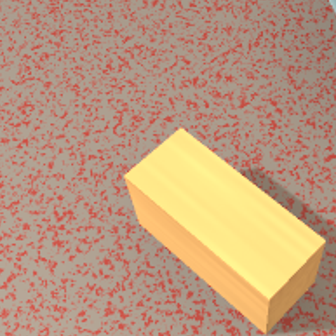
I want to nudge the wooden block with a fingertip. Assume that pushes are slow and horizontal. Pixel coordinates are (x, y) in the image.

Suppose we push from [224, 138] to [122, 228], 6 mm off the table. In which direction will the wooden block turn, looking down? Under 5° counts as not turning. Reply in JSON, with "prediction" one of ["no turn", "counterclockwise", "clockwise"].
{"prediction": "counterclockwise"}
